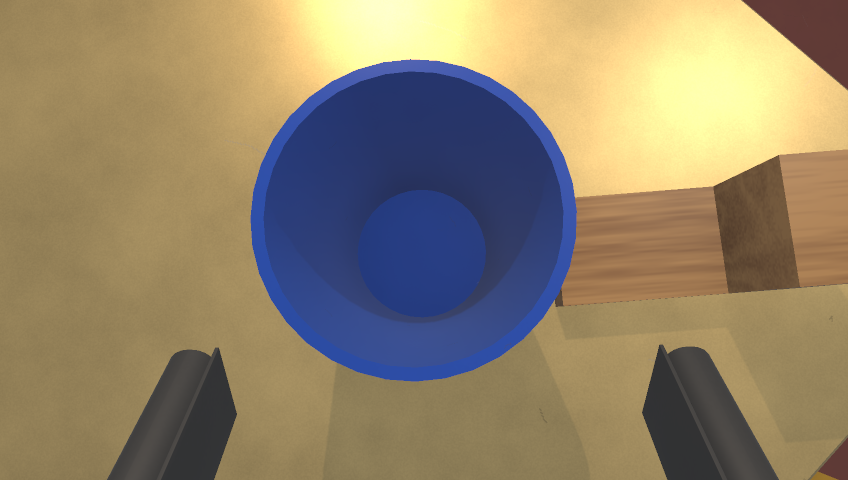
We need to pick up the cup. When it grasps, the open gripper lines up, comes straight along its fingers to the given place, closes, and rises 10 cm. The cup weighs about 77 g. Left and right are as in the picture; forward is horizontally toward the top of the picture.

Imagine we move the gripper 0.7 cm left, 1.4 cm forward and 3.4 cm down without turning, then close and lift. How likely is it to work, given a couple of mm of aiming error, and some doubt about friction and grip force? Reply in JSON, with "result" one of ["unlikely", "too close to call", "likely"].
{"result": "too close to call"}
